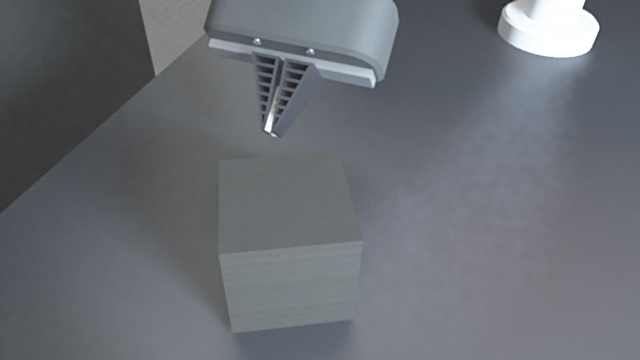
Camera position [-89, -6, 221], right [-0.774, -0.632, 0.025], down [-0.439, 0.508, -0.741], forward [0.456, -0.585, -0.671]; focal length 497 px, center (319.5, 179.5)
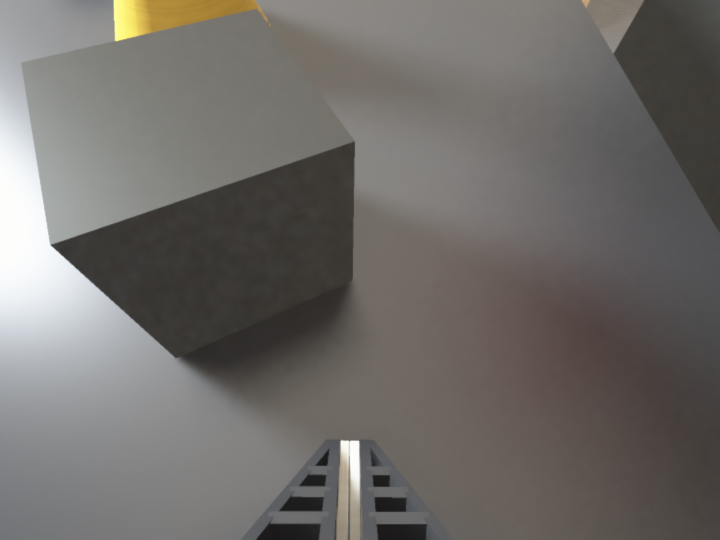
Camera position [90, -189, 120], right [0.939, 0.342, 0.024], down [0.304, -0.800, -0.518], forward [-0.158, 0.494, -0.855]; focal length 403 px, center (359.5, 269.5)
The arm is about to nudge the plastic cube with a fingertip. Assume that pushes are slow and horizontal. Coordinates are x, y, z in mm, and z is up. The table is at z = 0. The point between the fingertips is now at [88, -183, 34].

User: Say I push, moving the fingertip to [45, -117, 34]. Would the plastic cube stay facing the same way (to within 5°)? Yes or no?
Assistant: No
